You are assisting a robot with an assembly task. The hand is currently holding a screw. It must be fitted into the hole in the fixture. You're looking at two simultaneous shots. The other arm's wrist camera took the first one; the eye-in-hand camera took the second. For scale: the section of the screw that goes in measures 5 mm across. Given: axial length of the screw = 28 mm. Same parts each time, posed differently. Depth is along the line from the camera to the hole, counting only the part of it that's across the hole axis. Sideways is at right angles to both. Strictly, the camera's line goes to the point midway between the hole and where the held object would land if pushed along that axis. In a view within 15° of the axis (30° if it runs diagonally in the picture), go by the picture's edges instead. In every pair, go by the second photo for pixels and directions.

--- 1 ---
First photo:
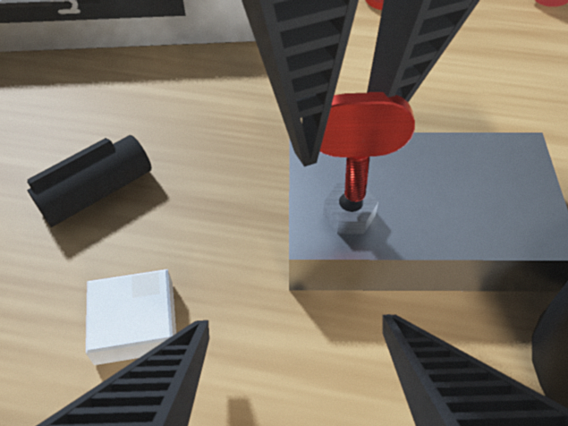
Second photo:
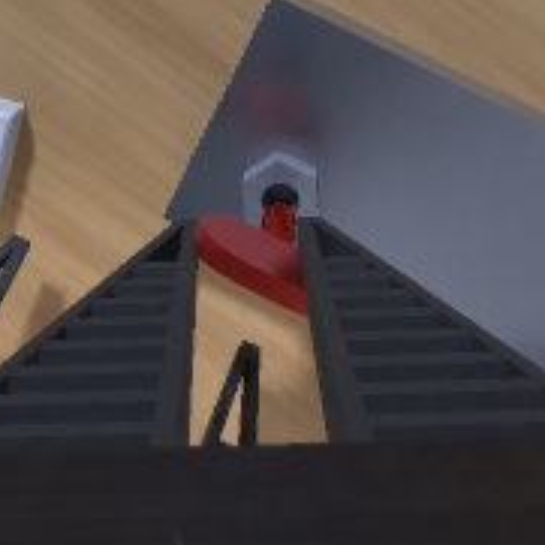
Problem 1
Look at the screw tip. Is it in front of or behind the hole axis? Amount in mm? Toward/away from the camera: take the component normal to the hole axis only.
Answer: 1.1 mm behind

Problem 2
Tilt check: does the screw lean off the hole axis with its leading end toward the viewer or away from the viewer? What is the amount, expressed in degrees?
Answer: 4° away

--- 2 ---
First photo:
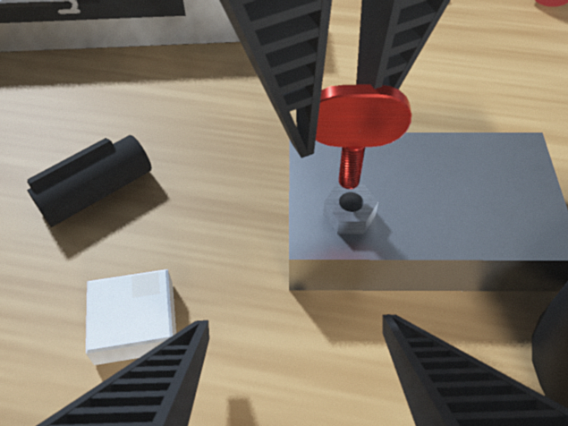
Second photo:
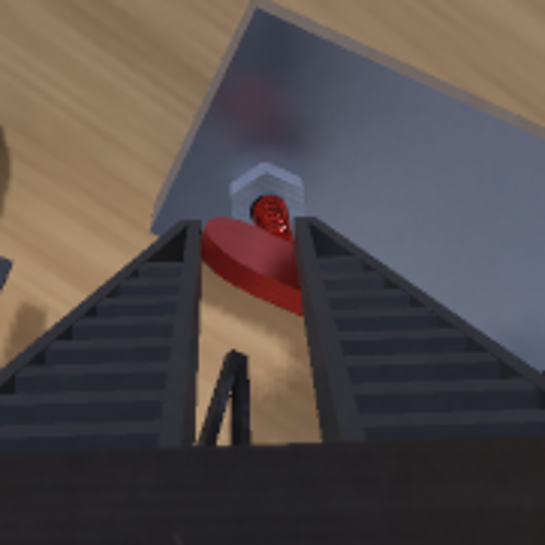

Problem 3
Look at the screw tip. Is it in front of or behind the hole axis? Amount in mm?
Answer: 2.1 mm in front

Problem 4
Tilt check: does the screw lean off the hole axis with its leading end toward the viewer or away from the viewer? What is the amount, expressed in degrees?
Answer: 0°

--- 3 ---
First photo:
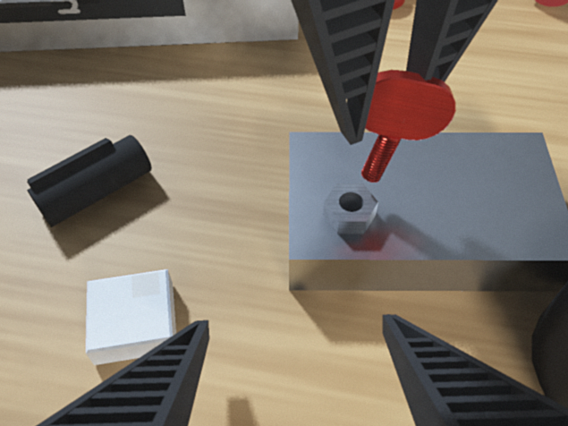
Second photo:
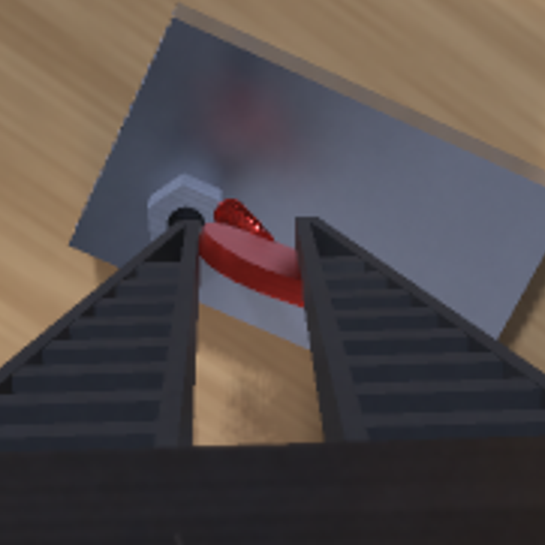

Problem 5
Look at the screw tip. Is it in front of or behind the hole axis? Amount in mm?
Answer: 3.2 mm in front

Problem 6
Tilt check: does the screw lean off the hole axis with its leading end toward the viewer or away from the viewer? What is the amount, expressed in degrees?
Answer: 1° away

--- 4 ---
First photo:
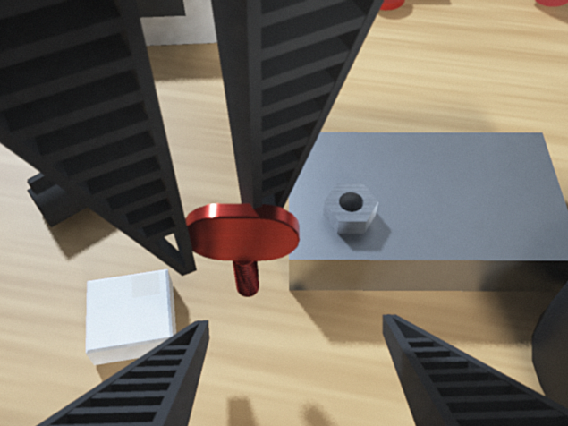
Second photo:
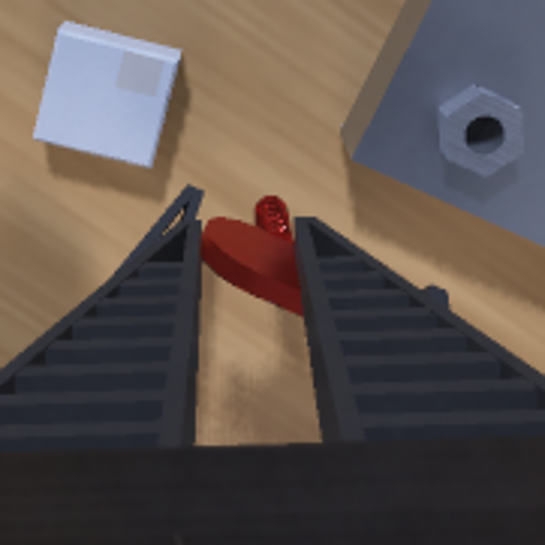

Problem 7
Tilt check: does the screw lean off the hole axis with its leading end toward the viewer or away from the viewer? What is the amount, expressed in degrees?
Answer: 0°

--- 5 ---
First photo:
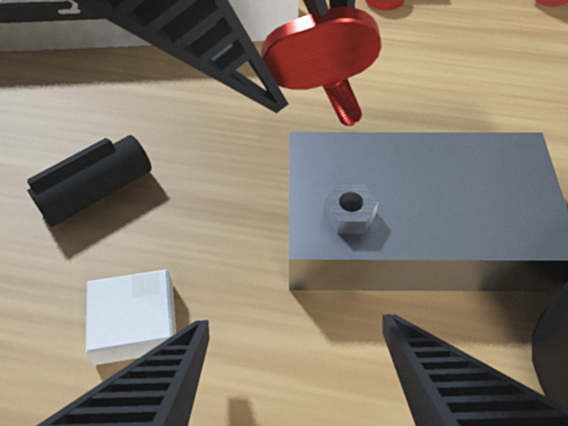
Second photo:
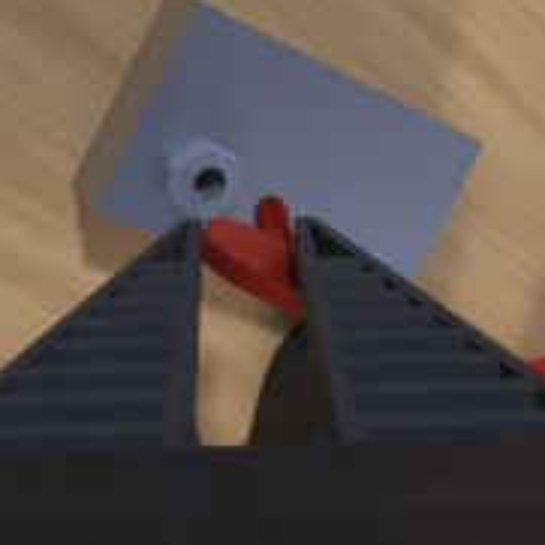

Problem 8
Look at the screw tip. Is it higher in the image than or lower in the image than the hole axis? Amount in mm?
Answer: 4.5 mm higher

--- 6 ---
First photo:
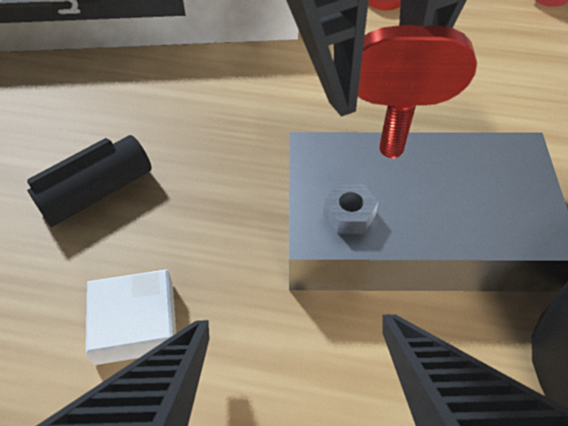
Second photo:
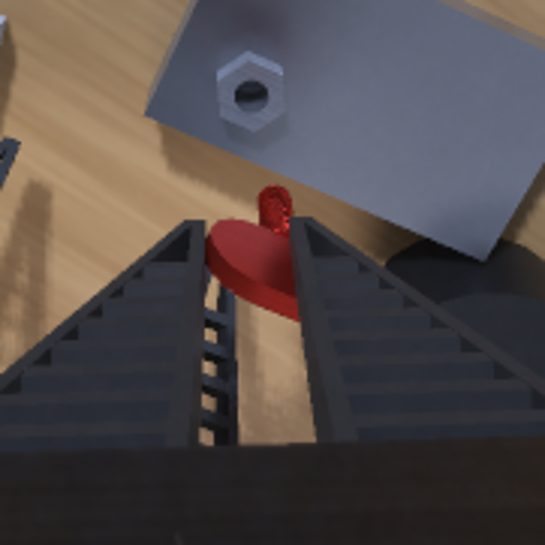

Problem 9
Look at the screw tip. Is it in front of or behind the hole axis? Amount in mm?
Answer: 7.2 mm behind

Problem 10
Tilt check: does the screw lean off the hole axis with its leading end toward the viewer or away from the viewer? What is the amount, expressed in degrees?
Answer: 1° toward
